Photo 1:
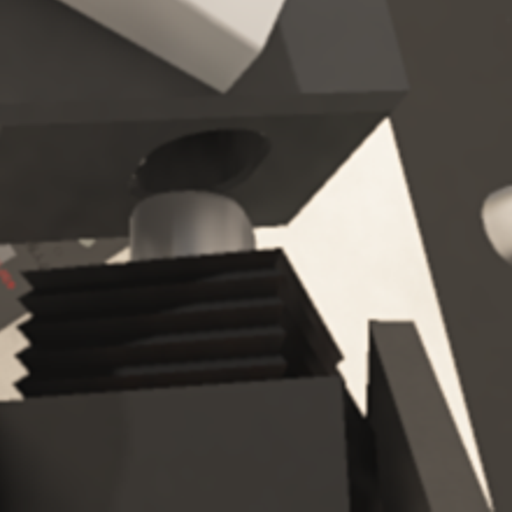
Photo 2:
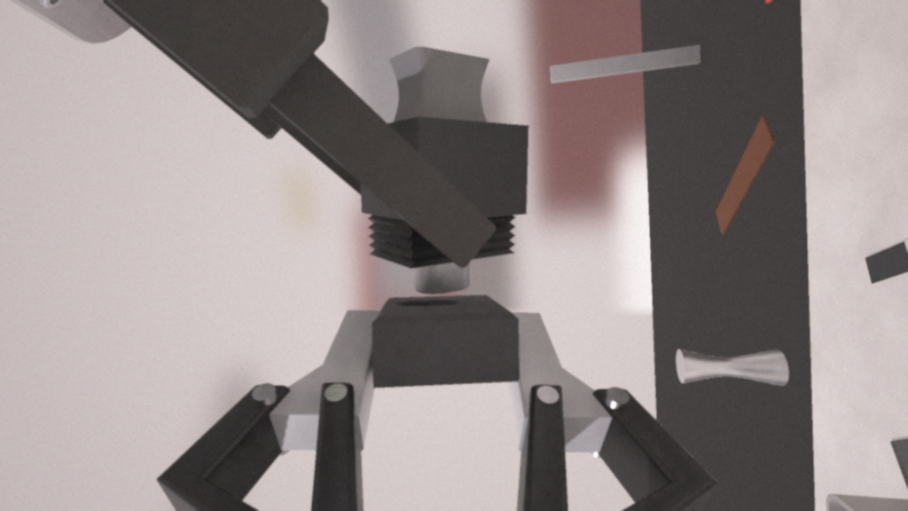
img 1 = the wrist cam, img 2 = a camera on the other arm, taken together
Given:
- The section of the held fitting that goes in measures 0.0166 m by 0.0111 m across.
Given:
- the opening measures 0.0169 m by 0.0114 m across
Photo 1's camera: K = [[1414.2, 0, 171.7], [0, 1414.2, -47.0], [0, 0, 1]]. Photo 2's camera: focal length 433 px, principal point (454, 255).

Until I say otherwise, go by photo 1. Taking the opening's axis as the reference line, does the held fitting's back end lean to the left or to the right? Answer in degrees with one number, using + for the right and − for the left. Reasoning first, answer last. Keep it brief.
Tip at (194, 222)
20 mm back along its center line: (195, 429)
If it were straight, that would be at (231, 429)
The difference has a component of 34.5 px to the left
At about 10.93 px/mm, that's 34.5 / 10.93 = 3.2 mm
Its back end leans asin(3.2 / 20) = 9° that way, so its tip points to the right
=> -9

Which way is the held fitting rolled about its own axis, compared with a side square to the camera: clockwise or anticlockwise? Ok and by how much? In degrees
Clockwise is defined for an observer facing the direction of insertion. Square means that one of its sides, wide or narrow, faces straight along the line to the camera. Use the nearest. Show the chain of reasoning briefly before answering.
Across its tip, its midline runs from (143, 227) to (246, 217)
Square to the camera, that would run from (141, 222) to (247, 222)
So it's rolled about 14° anticlockwise
=> 14 degrees anticlockwise

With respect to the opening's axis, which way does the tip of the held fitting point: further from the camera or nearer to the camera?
further

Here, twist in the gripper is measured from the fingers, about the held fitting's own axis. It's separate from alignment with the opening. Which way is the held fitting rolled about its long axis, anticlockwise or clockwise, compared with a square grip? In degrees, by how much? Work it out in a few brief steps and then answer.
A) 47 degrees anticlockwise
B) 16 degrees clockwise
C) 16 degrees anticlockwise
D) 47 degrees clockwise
Across its tip, its midline runs from (143, 227) to (246, 217)
Square in the fingers, that would run from (141, 221) to (247, 222)
So it's rolled about 16° anticlockwise
=> C

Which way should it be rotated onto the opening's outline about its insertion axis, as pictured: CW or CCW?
CW

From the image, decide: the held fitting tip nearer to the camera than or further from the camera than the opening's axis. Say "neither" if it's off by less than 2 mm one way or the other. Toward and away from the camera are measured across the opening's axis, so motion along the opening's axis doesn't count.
further

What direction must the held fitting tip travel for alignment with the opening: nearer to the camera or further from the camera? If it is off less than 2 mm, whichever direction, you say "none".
nearer
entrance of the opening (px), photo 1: (199, 167)
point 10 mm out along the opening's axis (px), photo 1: (216, 266)
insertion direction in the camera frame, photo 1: [-0.16, -0.86, 0.49]
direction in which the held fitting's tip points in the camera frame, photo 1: [0.00, -0.84, 0.54]
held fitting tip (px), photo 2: (442, 287)
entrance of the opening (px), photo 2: (428, 302)
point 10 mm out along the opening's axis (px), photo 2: (427, 266)
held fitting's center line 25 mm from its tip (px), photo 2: (441, 197)
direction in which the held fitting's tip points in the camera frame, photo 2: [0.01, 0.98, 0.19]
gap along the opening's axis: 4.1 mm
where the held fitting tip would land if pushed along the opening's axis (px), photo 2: (442, 302)
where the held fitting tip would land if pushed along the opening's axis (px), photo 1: (187, 183)
